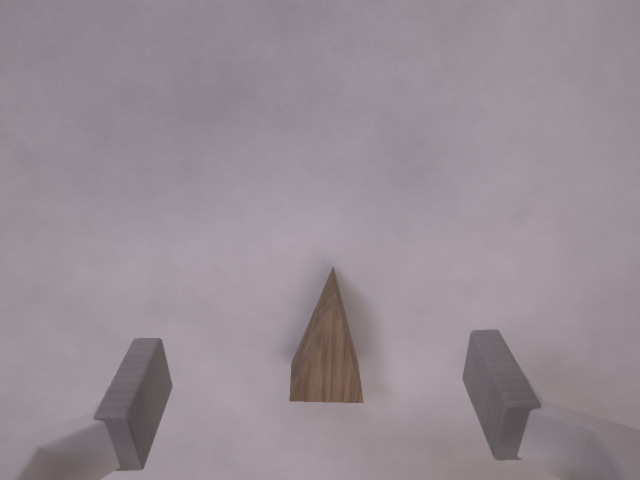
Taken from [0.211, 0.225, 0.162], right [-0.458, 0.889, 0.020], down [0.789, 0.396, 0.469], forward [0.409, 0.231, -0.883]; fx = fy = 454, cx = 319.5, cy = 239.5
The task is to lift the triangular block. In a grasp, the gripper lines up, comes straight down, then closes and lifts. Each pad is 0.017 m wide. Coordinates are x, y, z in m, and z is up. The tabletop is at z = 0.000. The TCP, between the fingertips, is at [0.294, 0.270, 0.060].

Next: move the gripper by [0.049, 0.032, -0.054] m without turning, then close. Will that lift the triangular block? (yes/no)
yes
